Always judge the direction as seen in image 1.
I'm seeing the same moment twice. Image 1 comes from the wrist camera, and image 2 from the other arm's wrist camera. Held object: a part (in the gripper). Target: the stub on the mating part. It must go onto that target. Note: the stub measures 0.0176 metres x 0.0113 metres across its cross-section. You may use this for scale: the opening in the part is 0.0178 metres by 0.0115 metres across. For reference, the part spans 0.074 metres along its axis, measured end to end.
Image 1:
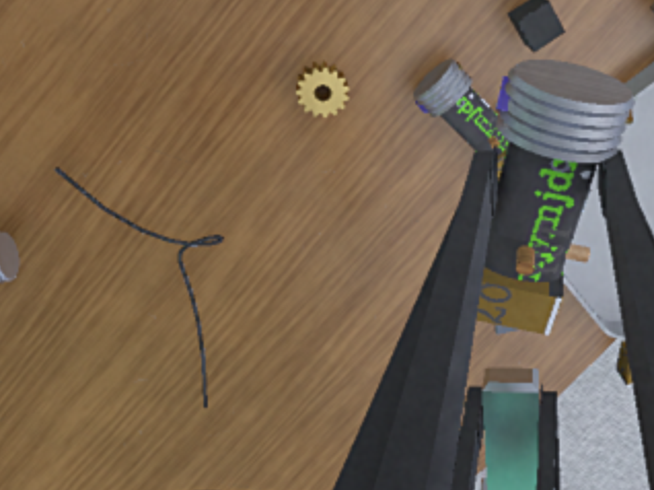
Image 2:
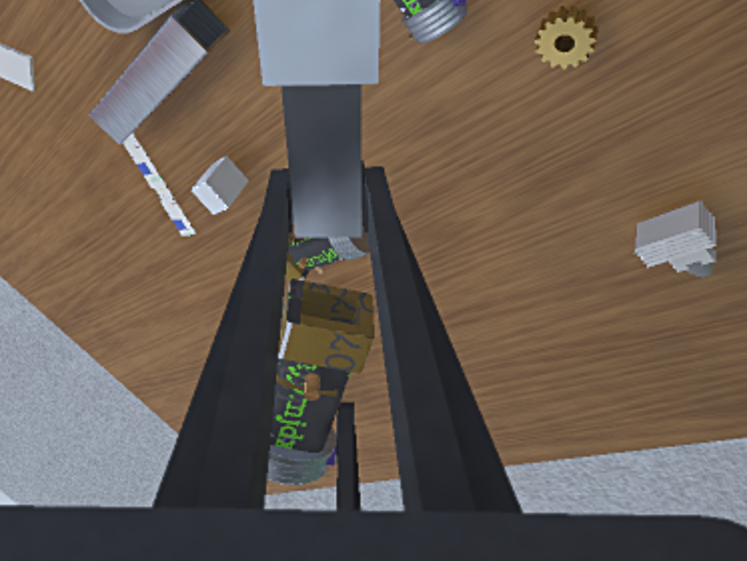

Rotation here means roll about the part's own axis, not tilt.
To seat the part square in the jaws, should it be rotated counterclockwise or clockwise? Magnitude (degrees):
1° counterclockwise
